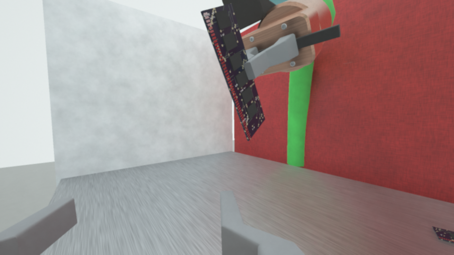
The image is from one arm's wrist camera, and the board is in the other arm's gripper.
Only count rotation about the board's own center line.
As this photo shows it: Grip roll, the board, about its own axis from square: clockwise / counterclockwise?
clockwise
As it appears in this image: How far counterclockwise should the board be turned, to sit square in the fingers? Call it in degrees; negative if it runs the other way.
3
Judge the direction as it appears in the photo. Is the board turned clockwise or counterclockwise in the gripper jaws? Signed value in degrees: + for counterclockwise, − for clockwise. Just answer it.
-3
